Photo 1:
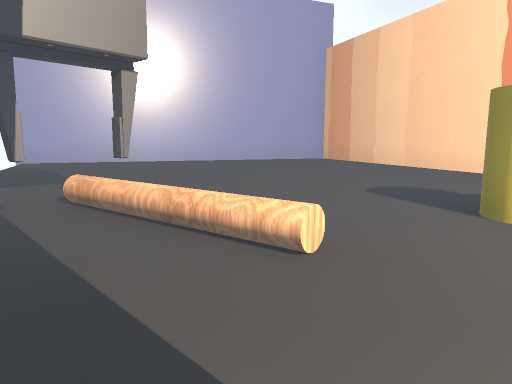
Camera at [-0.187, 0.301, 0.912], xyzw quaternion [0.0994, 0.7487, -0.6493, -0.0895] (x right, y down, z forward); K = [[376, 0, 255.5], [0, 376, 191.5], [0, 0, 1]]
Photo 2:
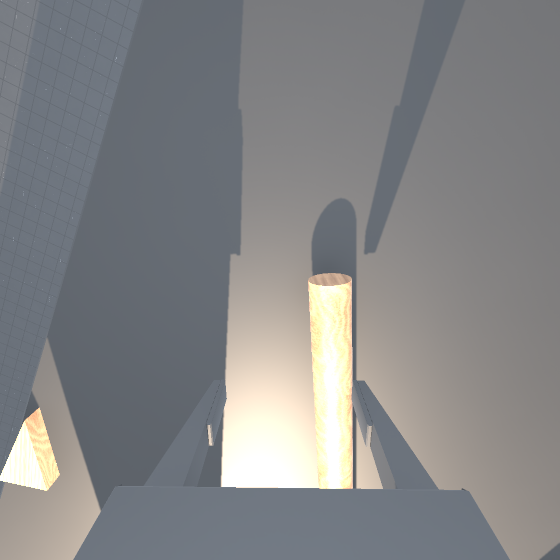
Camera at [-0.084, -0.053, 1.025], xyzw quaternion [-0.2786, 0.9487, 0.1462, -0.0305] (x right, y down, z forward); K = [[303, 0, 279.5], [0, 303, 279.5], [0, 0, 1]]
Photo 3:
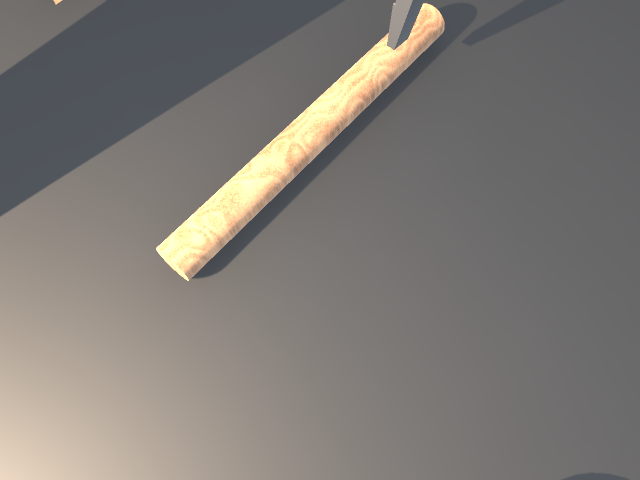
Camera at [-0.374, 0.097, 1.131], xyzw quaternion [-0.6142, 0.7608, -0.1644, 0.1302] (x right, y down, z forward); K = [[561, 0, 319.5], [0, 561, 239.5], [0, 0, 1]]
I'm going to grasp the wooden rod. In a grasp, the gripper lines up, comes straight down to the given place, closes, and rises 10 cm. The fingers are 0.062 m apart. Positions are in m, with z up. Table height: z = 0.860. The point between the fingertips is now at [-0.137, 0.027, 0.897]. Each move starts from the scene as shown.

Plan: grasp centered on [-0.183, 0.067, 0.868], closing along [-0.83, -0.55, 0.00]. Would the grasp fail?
No.

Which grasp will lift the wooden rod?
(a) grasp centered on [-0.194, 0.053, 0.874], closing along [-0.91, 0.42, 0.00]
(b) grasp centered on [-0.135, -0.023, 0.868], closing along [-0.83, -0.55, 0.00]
(b)

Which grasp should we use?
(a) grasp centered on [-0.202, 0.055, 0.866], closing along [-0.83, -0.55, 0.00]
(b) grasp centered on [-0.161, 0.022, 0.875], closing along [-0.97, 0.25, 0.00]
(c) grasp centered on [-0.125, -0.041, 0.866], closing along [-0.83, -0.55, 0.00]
(a)

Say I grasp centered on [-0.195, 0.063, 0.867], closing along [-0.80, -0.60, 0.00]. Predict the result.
It's held firmly, and lifts cleanly.

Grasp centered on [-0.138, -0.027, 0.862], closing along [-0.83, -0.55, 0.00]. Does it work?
Yes

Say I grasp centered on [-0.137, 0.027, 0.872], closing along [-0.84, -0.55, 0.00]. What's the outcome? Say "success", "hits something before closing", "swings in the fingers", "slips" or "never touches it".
hits something before closing

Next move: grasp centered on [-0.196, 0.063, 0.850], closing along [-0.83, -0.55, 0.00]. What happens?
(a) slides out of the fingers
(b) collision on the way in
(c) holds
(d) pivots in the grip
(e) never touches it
b

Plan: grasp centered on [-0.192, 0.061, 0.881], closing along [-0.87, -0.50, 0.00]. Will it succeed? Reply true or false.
false

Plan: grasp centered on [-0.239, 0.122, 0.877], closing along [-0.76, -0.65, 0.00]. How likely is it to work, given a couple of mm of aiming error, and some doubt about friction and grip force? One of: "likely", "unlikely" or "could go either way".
could go either way

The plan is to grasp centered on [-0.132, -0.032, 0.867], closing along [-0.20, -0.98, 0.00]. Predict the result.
A finger catches its edge, and pushes it aside.
